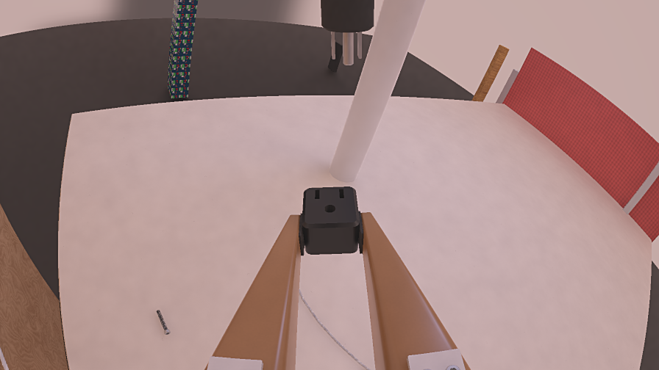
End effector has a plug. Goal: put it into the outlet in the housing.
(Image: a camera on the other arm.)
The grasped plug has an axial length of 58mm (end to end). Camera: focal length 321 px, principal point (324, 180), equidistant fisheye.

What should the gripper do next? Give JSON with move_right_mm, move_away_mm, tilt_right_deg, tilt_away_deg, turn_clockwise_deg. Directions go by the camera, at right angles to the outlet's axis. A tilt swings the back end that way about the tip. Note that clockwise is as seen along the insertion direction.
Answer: {"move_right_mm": -9.7, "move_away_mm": -27.9, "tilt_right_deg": 0, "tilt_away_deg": 0, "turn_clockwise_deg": 0}
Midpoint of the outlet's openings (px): (329, 200)
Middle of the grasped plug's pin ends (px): (347, 60)
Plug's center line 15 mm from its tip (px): (347, 30)
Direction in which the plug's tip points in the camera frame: [0.04, 0.77, 0.63]
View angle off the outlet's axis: 47.2°
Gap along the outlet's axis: 63.7 mm
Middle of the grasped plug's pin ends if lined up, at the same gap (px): (325, 81)
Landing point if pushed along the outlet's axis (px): (347, 167)
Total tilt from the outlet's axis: 0.0°
